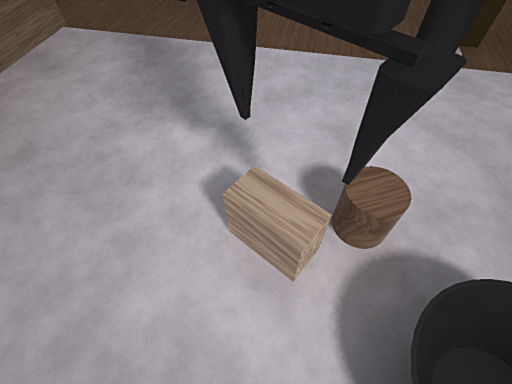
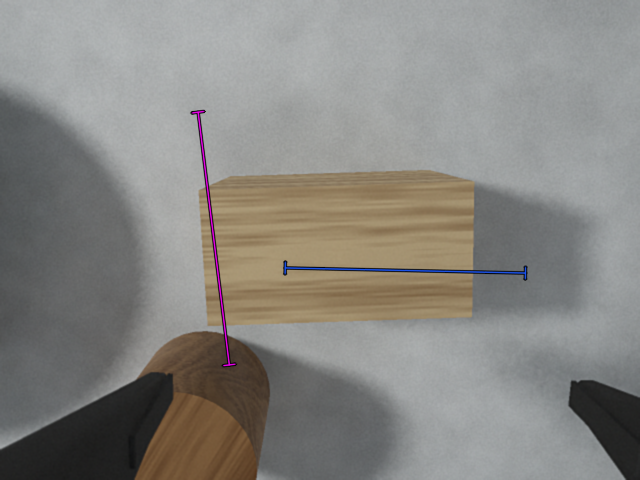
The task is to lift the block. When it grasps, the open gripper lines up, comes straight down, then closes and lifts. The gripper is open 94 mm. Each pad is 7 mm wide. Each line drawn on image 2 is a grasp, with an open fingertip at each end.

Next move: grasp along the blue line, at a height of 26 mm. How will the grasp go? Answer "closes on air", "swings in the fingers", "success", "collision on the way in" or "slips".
collision on the way in
